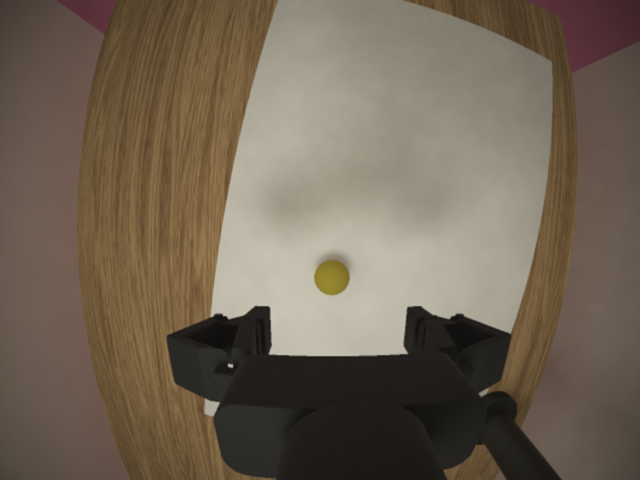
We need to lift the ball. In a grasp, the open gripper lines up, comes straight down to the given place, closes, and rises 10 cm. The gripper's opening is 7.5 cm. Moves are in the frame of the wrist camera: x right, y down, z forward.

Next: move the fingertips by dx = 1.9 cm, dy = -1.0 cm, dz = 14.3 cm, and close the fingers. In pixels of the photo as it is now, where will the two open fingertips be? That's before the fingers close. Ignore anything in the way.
(312, 277) and (385, 278)

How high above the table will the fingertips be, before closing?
2.2 cm

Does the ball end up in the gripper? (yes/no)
yes

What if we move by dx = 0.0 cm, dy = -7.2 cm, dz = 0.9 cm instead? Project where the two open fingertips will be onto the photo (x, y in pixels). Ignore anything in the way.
(272, 198) and (402, 200)

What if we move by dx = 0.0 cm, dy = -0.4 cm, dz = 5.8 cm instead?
(283, 299) and (384, 300)

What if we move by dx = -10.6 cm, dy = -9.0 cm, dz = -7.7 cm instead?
(23, 147) and (147, 119)

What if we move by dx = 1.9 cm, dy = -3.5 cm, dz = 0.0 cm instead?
(304, 265) and (438, 265)

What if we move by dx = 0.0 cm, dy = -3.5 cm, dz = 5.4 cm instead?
(282, 258) and (386, 259)

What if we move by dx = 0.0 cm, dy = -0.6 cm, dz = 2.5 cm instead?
(277, 306) and (394, 307)

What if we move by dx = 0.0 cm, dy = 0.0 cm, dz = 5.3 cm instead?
(282, 306) and (385, 307)

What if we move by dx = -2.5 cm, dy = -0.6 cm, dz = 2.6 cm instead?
(239, 305) and (356, 307)
